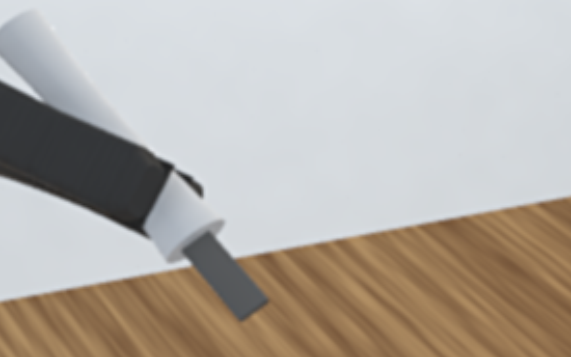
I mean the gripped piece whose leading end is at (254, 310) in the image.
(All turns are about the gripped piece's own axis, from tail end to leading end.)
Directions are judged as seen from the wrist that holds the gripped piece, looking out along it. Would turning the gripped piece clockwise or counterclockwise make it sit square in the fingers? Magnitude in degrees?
clockwise, 19°

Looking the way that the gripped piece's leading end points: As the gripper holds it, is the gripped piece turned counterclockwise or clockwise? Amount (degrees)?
counterclockwise, 19°
